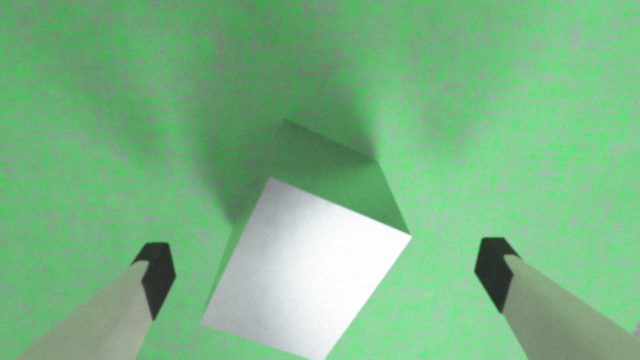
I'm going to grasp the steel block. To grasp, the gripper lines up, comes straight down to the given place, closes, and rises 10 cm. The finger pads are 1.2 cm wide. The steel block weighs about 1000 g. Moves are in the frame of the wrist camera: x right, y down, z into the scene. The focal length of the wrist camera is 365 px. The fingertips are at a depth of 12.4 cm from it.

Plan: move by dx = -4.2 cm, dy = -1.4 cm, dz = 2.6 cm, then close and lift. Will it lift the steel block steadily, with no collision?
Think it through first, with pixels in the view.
Open fingertips: [95, 211] and [347, 207]
Their height above the table: 0.7 cm
Way in: a finger hits the steel block at [365, 266].
Answer: No

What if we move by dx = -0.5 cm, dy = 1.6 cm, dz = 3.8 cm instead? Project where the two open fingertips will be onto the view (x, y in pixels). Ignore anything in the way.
[197, 278] and [429, 274]

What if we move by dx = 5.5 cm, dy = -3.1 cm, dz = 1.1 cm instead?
[336, 168] and [611, 165]

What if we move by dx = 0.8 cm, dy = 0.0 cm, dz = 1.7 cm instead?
[213, 250] and [478, 245]
